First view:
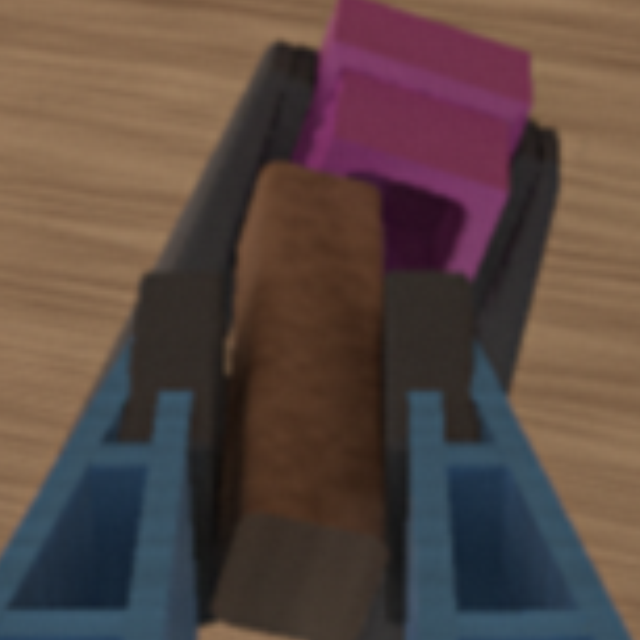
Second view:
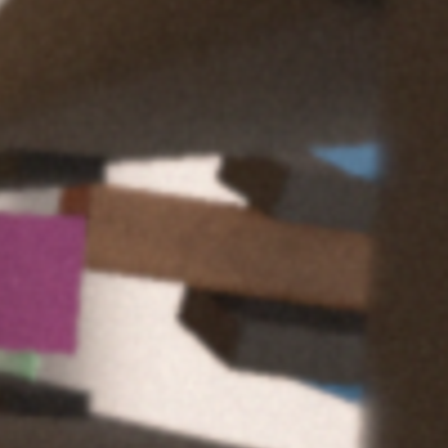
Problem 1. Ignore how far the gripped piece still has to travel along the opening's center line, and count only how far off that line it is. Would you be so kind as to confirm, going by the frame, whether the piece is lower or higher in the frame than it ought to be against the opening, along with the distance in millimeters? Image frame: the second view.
Higher, 6.6 mm

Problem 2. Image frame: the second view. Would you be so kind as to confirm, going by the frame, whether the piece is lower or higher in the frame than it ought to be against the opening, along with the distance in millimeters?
Higher, 6.6 mm

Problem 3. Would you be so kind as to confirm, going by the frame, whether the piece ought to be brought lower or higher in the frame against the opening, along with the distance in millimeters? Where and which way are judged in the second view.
Lower, 6.6 mm

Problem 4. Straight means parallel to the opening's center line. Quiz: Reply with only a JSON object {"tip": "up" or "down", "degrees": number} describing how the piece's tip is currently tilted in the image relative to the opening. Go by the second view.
{"tip": "up", "degrees": 4}

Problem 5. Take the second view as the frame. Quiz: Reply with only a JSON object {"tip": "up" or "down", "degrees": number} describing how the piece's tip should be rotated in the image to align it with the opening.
{"tip": "down", "degrees": 4}
